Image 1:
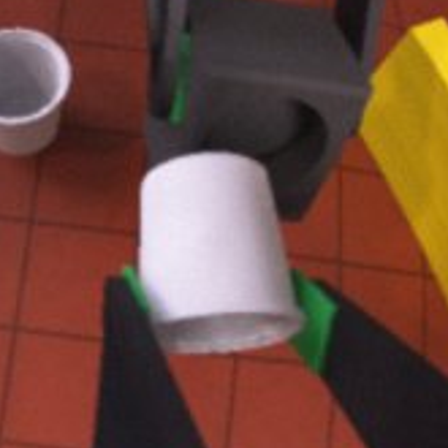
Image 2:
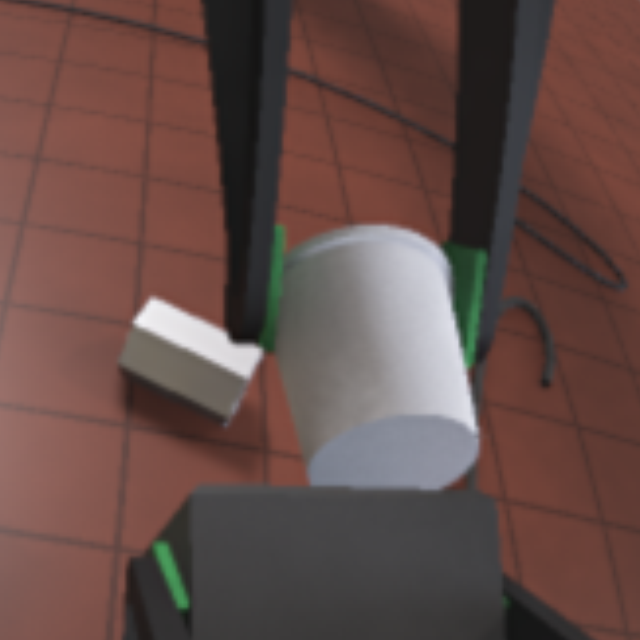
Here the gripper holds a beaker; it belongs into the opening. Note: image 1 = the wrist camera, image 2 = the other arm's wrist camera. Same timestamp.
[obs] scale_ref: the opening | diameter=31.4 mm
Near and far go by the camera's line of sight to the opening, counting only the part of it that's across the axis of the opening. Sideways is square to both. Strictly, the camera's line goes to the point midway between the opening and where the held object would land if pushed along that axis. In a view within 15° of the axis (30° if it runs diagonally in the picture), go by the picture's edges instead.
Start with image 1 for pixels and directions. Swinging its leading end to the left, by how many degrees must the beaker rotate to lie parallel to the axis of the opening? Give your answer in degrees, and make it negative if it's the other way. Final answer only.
7
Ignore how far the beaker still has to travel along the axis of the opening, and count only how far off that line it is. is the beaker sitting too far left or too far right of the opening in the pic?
too far left
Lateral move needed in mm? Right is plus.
15 mm
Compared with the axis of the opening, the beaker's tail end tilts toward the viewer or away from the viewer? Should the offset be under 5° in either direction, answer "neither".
Away
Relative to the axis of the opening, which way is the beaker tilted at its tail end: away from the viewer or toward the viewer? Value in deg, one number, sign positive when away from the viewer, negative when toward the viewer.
14
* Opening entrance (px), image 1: (264, 149)
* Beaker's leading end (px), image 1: (204, 184)
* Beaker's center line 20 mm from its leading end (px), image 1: (213, 272)
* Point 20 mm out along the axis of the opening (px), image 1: (286, 216)
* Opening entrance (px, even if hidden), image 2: (309, 516)
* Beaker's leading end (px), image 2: (394, 463)
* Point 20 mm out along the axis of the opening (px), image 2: (301, 384)
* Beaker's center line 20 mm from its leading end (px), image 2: (370, 358)
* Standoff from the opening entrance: 9 mm
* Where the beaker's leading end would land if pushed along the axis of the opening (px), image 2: (398, 522)
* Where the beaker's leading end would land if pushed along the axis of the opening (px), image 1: (197, 154)
